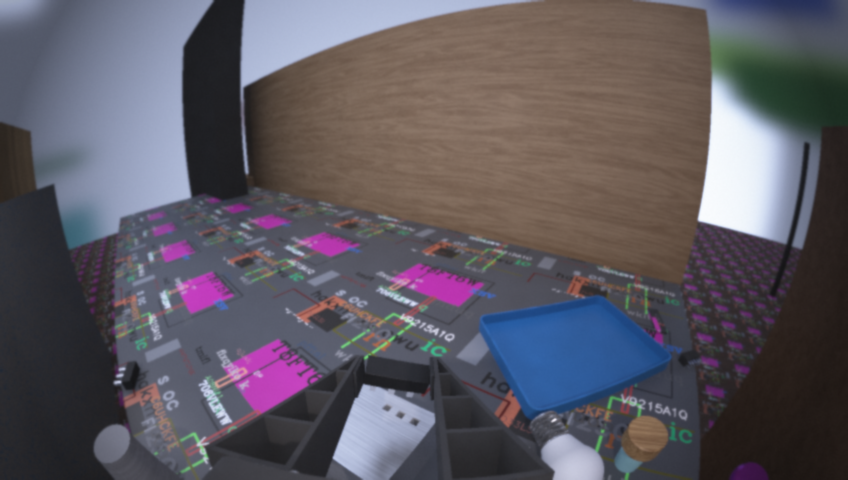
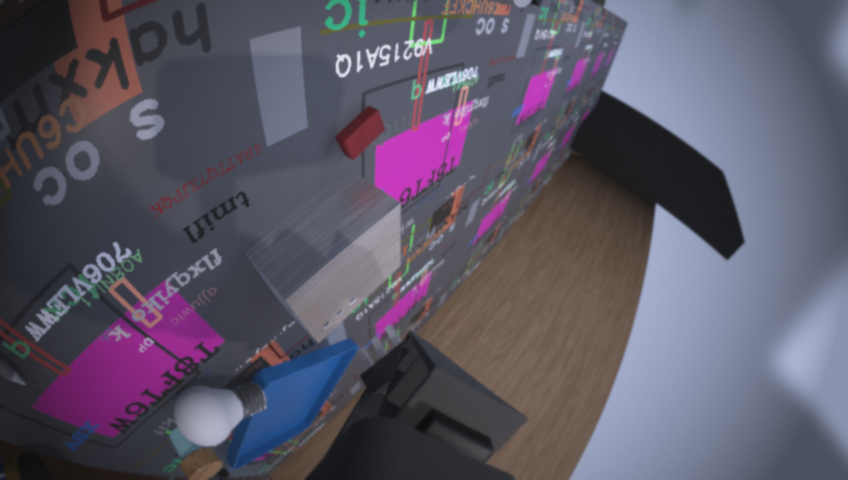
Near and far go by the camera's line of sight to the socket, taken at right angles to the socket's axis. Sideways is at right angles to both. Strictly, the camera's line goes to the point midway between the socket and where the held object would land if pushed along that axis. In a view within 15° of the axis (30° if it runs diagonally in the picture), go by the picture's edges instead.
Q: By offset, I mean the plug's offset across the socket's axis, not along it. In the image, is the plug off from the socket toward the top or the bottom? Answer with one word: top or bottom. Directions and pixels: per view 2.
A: top
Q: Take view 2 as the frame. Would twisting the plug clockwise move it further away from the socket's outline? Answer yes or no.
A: No
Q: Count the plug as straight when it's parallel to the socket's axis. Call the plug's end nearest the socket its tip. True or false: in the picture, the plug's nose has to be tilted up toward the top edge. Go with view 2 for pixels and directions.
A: False
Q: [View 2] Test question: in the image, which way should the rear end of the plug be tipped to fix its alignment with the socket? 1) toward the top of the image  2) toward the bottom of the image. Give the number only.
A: 1
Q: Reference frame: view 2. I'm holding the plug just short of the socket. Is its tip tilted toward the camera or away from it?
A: Away from the camera.
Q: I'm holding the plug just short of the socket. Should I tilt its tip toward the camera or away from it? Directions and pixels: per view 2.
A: Toward the camera.
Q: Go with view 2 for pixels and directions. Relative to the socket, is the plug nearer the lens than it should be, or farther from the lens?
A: Nearer
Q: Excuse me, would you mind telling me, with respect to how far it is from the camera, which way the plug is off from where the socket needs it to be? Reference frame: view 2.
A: Too near the camera
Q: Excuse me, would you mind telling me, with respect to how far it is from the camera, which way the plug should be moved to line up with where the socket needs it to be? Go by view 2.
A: Farther from the camera
